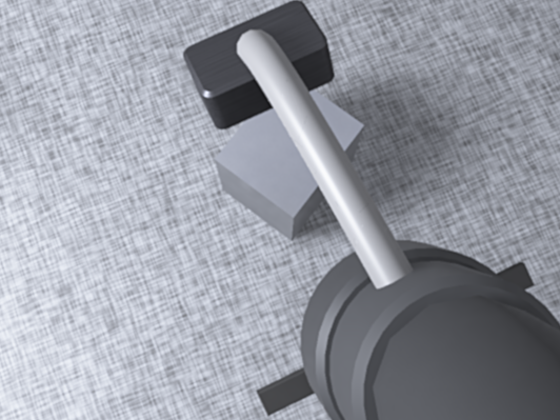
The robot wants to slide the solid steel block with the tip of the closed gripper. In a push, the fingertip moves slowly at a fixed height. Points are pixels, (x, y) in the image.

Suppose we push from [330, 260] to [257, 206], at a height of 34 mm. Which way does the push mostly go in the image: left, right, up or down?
left

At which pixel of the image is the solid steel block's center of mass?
[288, 159]

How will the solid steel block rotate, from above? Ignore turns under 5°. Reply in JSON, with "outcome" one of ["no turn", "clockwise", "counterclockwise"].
{"outcome": "clockwise"}
